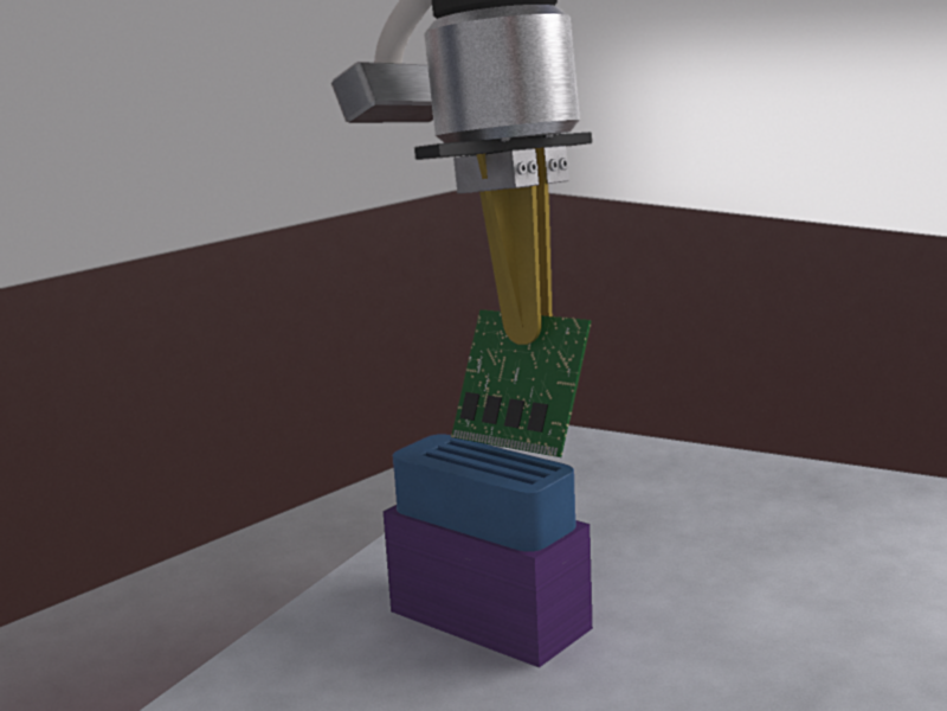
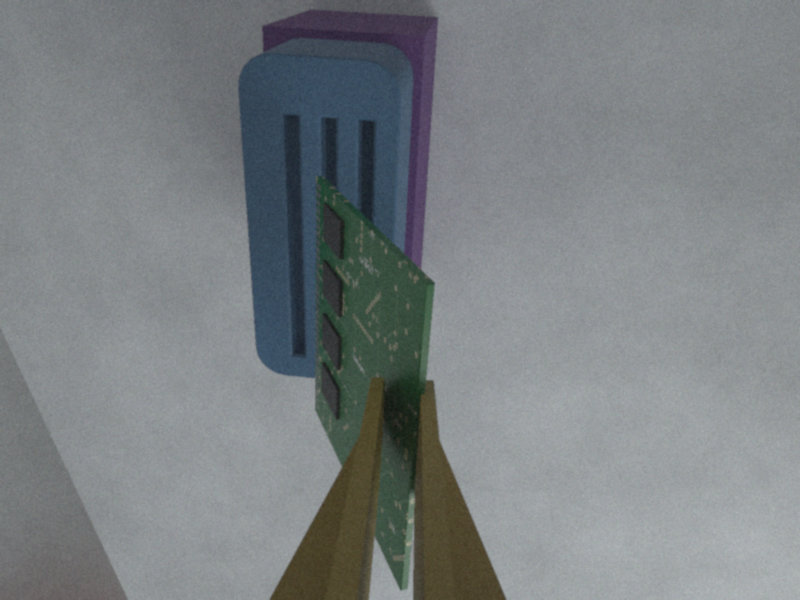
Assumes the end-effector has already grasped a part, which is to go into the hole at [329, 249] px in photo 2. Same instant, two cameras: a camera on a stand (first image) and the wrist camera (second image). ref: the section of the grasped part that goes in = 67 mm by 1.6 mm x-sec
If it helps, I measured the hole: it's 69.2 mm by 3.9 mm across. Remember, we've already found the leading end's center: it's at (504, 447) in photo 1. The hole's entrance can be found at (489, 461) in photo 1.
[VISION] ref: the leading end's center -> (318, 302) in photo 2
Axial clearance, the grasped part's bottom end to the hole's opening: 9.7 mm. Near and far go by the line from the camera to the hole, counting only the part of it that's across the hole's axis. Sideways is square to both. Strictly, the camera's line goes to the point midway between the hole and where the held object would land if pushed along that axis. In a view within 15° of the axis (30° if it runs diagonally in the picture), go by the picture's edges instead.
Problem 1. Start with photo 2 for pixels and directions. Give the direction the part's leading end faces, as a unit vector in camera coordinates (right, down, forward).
[-0.37, -0.41, 0.83]

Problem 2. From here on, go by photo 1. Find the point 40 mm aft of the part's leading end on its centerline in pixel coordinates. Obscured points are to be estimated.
(522, 366)

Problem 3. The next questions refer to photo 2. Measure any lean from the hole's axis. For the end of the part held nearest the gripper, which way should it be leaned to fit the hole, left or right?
left

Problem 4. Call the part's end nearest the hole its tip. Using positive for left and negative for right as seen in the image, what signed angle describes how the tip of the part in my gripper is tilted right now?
24°

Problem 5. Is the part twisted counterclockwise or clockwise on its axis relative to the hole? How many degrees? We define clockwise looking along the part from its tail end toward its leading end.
Clockwise, 1 degree

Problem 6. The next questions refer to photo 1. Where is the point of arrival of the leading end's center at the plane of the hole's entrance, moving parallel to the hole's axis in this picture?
(505, 466)

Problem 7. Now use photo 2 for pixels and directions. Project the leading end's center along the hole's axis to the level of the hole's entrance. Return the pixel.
(326, 285)

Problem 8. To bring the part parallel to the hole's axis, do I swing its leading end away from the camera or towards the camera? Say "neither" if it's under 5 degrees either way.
Towards

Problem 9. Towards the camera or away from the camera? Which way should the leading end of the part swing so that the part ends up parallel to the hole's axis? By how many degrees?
Towards, 15 degrees

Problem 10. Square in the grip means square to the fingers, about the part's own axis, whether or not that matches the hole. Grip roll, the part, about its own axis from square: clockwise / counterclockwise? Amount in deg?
Clockwise, 1 degree

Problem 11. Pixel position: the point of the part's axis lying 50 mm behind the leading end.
(385, 407)

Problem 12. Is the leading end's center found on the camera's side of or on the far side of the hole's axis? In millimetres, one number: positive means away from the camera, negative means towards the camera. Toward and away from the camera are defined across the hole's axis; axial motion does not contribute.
10

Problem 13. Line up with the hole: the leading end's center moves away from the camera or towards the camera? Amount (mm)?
Towards, 10 mm

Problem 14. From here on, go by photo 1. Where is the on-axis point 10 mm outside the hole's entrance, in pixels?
(488, 441)

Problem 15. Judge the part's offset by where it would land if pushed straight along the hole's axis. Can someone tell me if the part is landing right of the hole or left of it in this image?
It's landing right of it.
